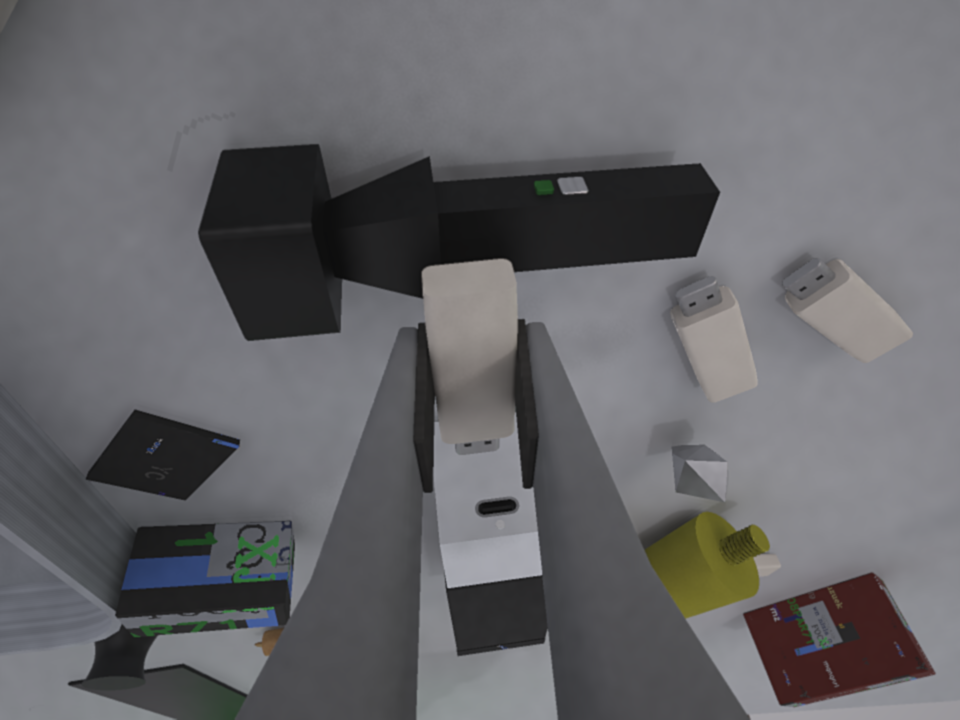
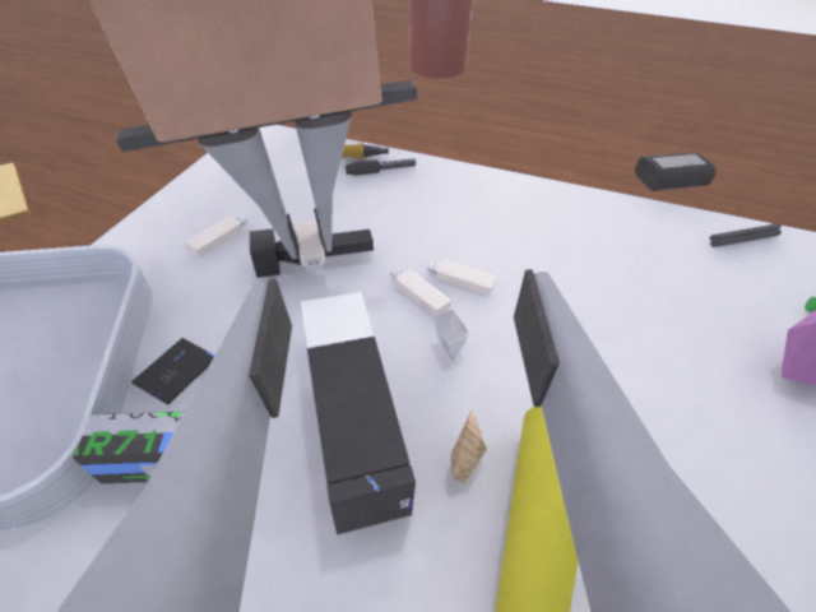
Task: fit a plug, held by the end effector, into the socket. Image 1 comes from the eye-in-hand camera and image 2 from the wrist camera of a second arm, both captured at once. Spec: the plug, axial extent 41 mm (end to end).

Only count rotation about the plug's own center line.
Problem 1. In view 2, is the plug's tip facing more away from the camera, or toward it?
Toward
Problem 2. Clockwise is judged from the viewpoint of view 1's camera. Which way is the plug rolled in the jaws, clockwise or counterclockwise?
Counterclockwise
